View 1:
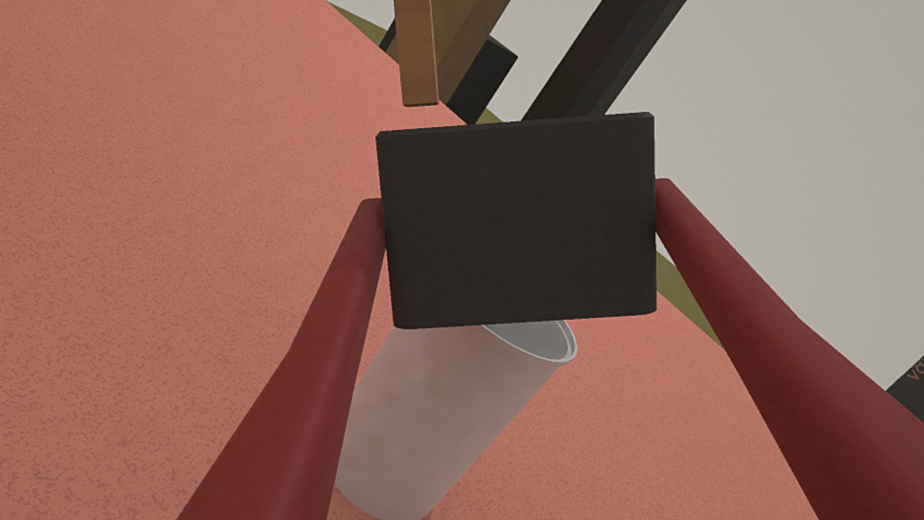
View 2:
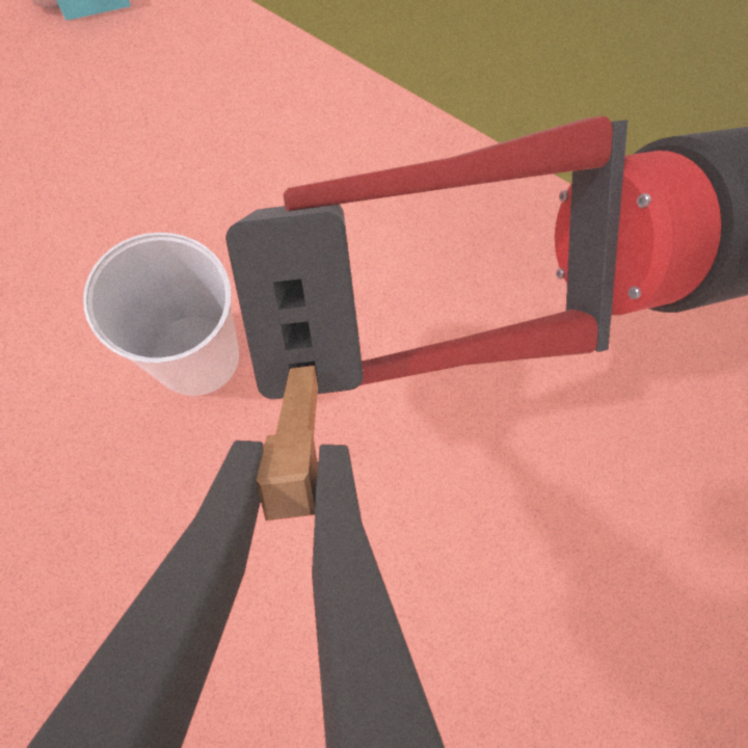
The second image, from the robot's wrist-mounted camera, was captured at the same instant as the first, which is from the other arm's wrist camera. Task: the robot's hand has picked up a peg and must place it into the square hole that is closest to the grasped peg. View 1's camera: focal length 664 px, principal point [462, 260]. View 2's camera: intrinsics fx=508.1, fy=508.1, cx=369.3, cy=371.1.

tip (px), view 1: [421, 105]
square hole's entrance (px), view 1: [419, 128]
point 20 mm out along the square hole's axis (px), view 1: [411, 37]
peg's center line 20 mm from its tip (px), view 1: [413, 13]
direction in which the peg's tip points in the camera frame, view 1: [0.07, 0.98, 0.20]
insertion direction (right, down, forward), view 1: [0.07, 0.98, 0.20]
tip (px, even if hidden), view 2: [304, 377]
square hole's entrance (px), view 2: [303, 374]
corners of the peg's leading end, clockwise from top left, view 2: [291, 369], [313, 366], [316, 386], [295, 388]
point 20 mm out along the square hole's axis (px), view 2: [299, 402]
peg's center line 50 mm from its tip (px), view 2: [290, 466]
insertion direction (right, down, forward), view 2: [-0.05, -0.39, 0.92]
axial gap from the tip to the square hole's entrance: 4.9 mm
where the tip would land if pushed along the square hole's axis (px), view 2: [305, 371]
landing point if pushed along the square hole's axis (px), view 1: [423, 127]

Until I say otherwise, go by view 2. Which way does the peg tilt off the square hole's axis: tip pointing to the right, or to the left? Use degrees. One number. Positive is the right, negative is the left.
0

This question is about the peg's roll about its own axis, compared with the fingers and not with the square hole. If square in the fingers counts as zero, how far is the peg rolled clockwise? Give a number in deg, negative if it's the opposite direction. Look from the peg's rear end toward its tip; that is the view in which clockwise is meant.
-11

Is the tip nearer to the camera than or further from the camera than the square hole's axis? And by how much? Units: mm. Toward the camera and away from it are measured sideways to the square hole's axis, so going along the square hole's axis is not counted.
nearer, 1.1 mm

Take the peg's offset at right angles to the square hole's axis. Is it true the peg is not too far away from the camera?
Yes
